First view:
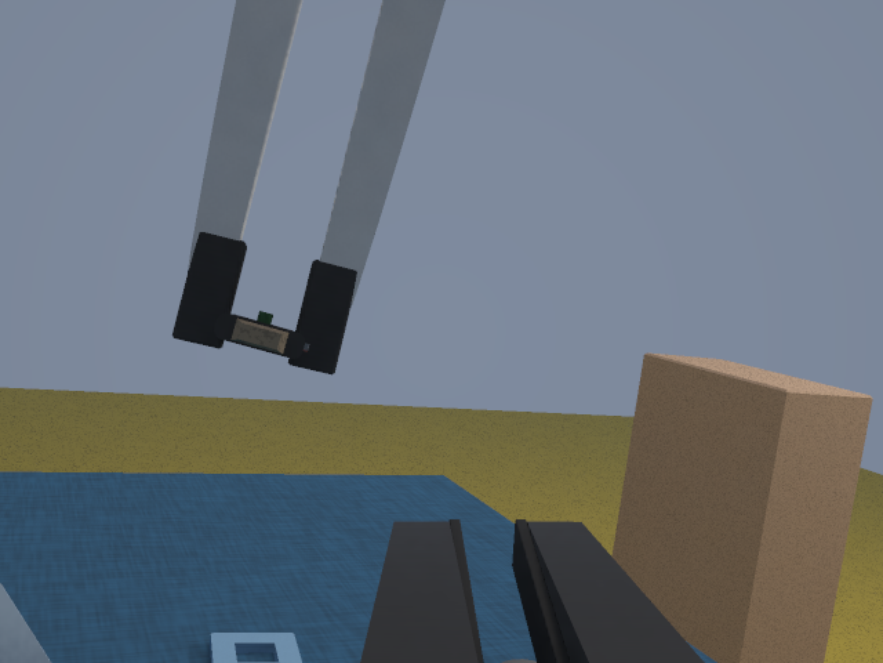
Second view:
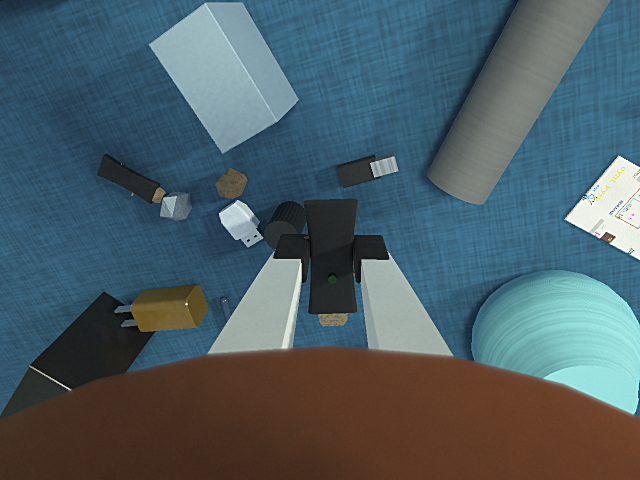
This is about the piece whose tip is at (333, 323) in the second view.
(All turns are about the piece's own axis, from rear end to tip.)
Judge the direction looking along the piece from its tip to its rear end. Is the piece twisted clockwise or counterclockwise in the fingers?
clockwise

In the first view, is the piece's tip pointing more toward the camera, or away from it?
toward

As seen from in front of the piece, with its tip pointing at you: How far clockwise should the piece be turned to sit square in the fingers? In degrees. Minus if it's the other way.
-2
